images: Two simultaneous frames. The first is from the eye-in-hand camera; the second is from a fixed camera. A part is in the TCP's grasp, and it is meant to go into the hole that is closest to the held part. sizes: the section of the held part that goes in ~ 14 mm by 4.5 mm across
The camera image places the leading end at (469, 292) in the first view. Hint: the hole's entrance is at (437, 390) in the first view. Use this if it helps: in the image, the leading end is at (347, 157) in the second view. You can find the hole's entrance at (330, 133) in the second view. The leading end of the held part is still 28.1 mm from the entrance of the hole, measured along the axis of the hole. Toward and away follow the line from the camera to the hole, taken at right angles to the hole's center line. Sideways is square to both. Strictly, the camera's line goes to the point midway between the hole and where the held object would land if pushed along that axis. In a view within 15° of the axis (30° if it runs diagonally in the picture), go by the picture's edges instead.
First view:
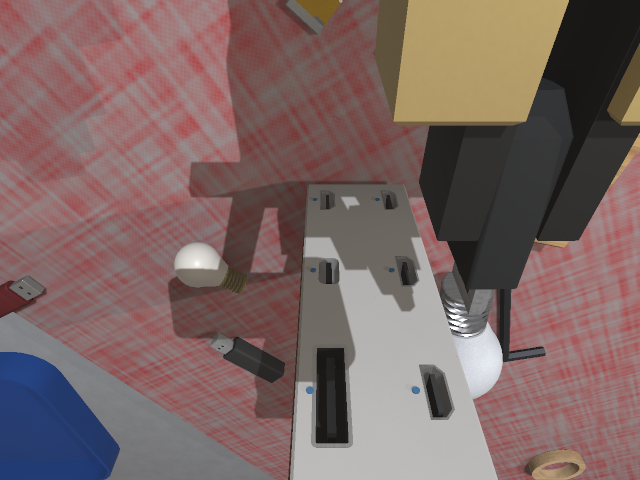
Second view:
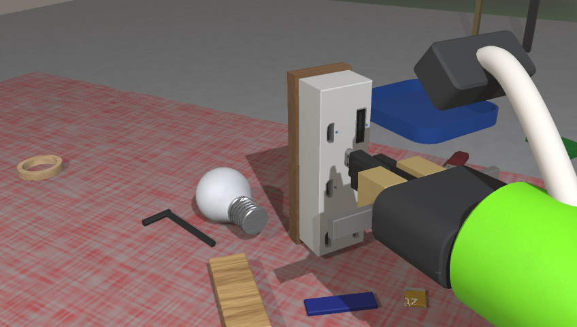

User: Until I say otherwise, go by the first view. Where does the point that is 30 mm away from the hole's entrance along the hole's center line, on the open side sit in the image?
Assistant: (462, 310)
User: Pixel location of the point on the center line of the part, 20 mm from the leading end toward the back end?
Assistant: (490, 218)
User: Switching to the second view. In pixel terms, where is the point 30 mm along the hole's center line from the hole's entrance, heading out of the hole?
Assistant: (353, 148)
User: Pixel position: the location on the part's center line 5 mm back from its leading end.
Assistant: (351, 160)
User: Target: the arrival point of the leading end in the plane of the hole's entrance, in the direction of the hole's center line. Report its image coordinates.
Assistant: (325, 143)
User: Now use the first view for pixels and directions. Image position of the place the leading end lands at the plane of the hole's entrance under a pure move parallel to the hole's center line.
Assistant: (445, 367)
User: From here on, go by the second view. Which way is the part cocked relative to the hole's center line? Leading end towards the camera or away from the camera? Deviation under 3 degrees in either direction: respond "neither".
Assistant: neither
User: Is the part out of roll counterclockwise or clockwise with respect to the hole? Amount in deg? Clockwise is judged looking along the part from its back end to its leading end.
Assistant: 0 degrees
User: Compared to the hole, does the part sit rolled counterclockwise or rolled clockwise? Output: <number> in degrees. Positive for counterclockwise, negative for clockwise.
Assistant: 0
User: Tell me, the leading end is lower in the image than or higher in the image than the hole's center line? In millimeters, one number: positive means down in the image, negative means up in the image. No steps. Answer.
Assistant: 8
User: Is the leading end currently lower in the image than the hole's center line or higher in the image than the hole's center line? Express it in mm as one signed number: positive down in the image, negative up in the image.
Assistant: 8
